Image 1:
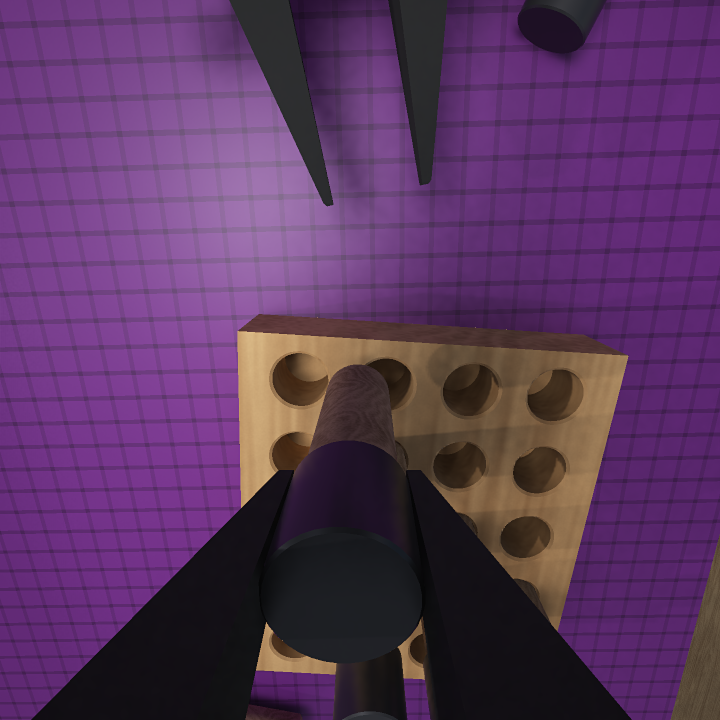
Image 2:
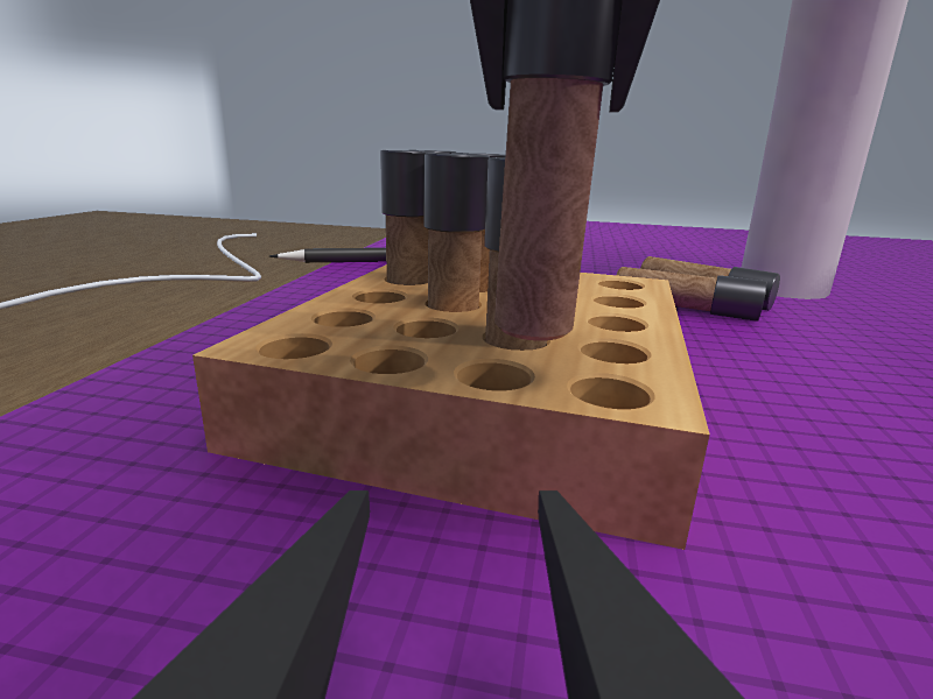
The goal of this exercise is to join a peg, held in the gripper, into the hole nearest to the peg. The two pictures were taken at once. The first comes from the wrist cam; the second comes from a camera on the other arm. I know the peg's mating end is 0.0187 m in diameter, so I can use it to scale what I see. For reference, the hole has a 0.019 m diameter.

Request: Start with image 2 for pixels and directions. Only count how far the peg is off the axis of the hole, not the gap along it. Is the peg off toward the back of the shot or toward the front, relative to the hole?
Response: Toward the front
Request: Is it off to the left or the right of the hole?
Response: right
